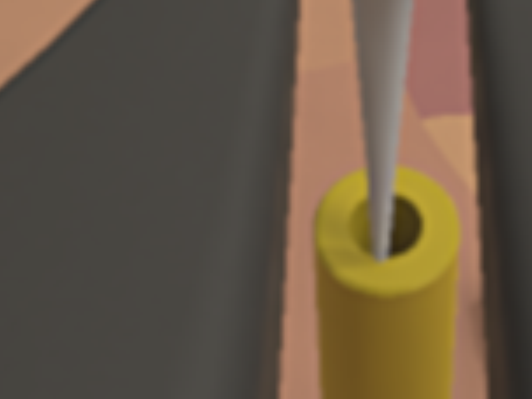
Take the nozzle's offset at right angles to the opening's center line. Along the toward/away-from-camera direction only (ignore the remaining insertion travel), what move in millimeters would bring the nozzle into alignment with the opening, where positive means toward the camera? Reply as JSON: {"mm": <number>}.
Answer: {"mm": -3.5}
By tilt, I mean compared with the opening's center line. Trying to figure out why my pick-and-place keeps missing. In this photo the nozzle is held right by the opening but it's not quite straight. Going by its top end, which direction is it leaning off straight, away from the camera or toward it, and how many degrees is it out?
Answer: Away from the camera, 9°
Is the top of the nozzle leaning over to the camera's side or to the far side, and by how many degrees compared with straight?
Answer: To the far side, 9 degrees.
